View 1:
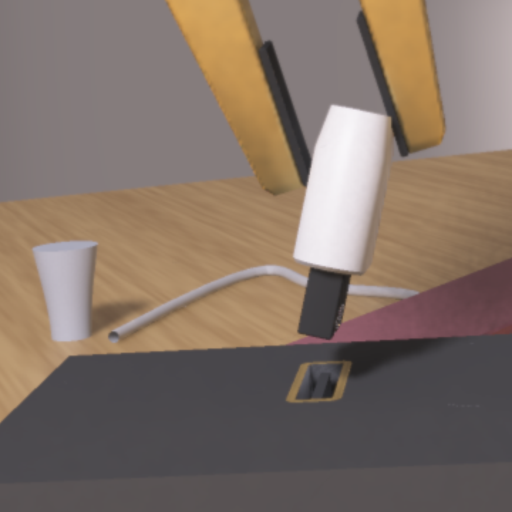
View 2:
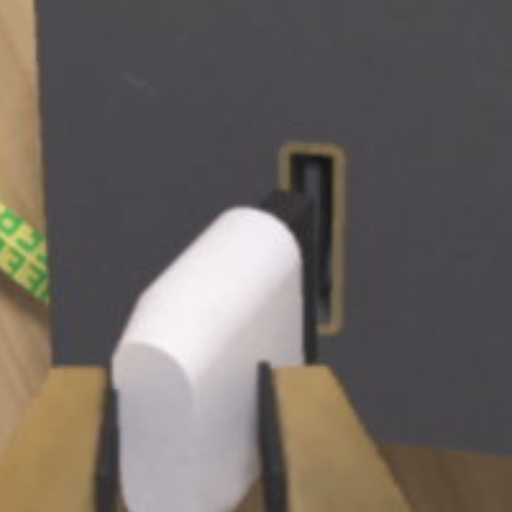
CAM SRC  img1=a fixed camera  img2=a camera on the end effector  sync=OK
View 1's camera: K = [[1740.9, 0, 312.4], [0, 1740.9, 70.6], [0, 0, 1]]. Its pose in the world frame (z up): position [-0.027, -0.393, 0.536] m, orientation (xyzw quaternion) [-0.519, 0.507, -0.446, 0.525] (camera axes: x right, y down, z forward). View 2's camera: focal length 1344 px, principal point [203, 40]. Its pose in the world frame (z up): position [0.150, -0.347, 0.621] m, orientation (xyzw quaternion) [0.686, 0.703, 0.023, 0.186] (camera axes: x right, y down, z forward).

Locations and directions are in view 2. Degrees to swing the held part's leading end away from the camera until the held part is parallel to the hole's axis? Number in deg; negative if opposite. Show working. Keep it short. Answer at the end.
Leading end at [297, 274]
30 mm back along its center line: [165, 433]
If it were straight, that would be at [242, 422]
The difference has a component of 46.5 px away from the camera
At about 9.1 px/mm, that's 46.5 / 9.1 = 5.1 mm
Its tail end leans asin(5.1 / 30) = 10° that way, so its leading end points toward the camera
=> 10
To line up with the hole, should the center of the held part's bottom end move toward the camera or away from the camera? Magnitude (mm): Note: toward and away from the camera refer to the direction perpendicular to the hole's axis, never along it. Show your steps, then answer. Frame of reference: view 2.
View 2: leading end at [297, 274], hole at [310, 240]
View 1: leading end at [319, 328], hole at [320, 380]
Let g be the gap along the axis, d the offset away from view 2's camera, and s the offset to the right in view 2
s ≈ -0.1 mm
In view 2 it looks 4.2 mm out along the axis: 0.45 g + 0.89 d = 4.2
In view 1 it looks 7.3 mm out along the axis: 0.97 g + 0.21 d + 0.09 s = 7.3
Solving: g = 7.3 mm, d = 1.0 mm
=> 1.0 mm toward
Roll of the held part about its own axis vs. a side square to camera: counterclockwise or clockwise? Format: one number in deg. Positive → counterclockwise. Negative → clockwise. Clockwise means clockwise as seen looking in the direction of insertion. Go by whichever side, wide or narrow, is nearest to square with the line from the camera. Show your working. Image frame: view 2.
Across its leading end, its midline runs from [277, 270] to [317, 279]
Square to the camera, that would run from [280, 260] to [313, 289]
So it's rolled about 34° counterclockwise
=> 34
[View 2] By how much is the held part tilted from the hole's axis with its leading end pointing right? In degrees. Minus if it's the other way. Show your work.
Leading end at [297, 274]
30 mm back along its center line: [165, 433]
If it were straight, that would be at [242, 422]
The difference has a component of 70.2 px left
At about 10.85 px/mm, that's 70.2 / 10.85 = 6.5 mm
Its tail end leans asin(6.5 / 30) = 13° that way, so its leading end points right
=> 13
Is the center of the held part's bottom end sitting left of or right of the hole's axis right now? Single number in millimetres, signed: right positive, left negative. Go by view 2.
-0.1
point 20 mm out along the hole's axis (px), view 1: [310, 242]
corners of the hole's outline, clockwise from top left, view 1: [308, 364], [344, 362], [332, 398], [294, 400]
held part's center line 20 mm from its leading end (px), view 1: [347, 191]
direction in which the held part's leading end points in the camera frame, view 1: [-0.20, 0.98, -0.02]
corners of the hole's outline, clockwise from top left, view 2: [289, 151], [334, 154], [331, 325], [287, 321]
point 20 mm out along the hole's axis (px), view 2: [280, 322]
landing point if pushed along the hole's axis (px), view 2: [307, 246]
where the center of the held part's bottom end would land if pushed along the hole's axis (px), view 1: [323, 379]
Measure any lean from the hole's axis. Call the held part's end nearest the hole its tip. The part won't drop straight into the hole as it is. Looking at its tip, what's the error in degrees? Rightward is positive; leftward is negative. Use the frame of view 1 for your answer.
-15°
